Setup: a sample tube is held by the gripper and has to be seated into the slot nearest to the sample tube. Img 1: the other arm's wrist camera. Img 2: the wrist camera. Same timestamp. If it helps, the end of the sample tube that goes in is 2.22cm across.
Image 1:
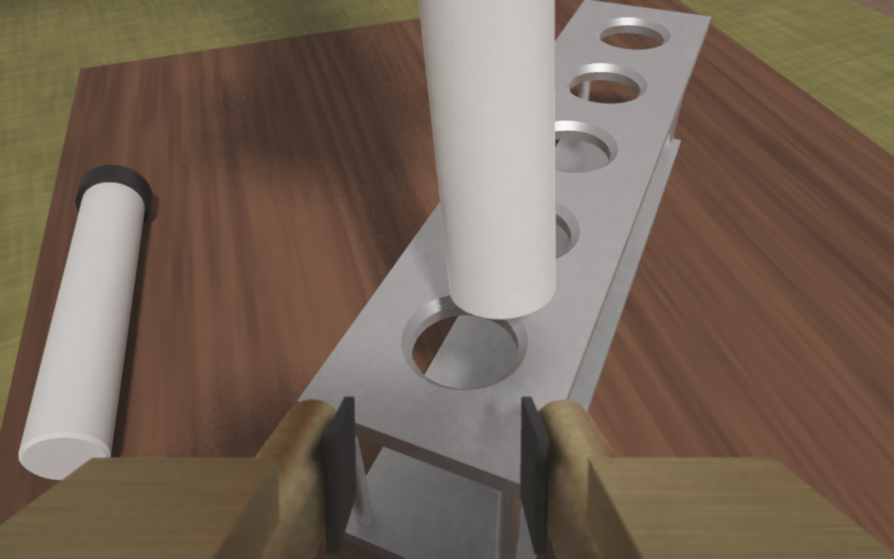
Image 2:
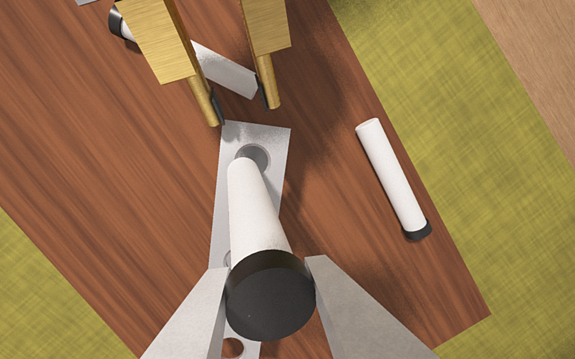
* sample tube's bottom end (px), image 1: (502, 290)
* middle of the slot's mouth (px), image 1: (464, 339)
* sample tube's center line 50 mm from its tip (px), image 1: (489, 50)
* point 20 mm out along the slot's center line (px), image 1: (463, 272)
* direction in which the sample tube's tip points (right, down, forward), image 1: [0.09, 0.83, 0.55]
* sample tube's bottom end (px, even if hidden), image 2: (242, 172)
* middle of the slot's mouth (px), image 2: (252, 161)
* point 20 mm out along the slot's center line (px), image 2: (252, 165)
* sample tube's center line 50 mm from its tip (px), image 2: (249, 200)
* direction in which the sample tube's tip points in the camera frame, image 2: [-0.18, -0.33, 0.93]
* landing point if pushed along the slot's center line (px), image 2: (243, 169)
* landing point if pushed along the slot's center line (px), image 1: (501, 325)
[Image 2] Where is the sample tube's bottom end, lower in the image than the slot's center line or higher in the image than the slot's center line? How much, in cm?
lower, 0.59 cm
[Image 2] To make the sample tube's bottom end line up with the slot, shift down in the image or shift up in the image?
up
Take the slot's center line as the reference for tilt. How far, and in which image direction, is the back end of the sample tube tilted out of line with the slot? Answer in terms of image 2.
6° to the right
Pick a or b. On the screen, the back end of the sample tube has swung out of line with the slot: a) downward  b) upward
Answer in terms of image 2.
a
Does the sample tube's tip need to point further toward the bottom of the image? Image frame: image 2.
Yes
